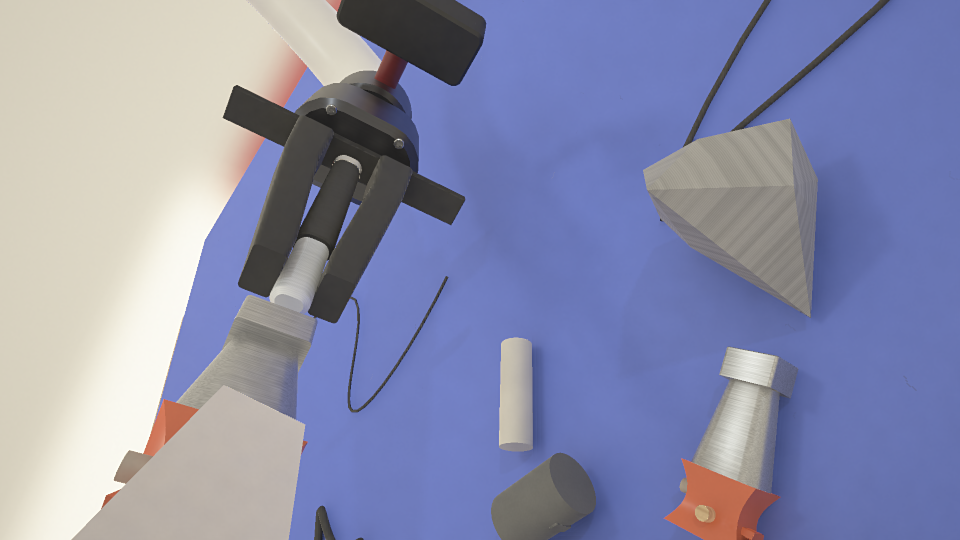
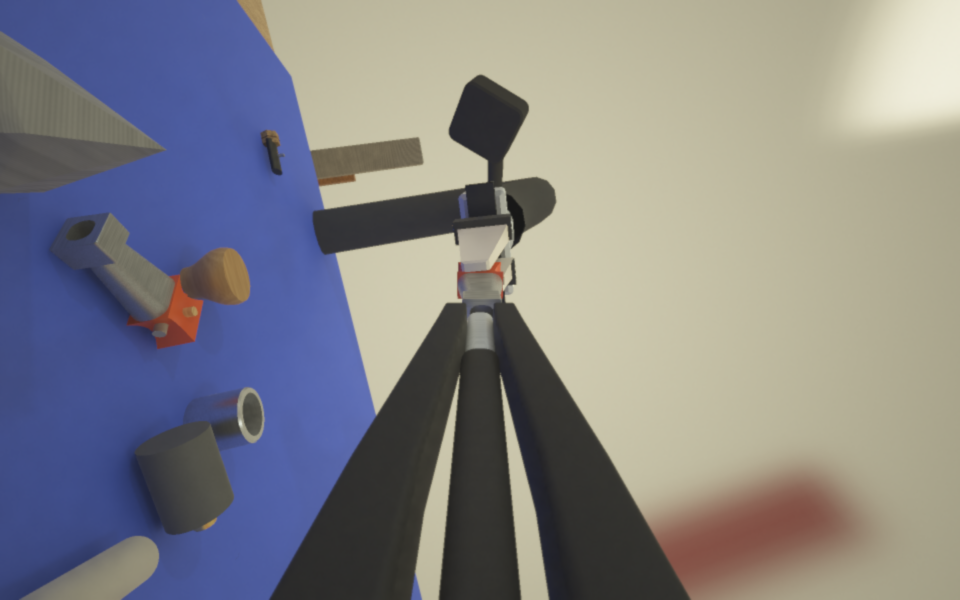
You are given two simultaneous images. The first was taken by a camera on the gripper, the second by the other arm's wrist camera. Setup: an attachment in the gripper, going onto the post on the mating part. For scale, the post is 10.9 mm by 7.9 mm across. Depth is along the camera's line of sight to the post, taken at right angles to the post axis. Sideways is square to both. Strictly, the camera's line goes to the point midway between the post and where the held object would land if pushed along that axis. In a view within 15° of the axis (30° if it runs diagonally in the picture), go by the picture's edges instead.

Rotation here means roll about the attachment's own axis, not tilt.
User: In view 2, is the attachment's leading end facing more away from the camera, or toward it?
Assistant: toward
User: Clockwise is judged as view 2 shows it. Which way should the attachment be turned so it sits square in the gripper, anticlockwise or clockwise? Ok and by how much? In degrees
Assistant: anticlockwise, 7°
